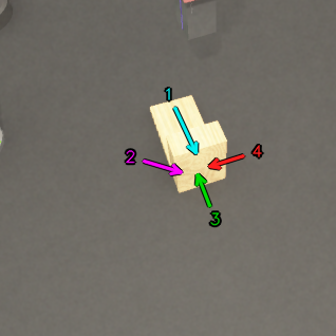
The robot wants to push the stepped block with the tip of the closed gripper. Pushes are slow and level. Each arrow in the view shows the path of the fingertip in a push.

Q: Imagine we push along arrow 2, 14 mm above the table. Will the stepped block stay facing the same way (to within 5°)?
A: No.
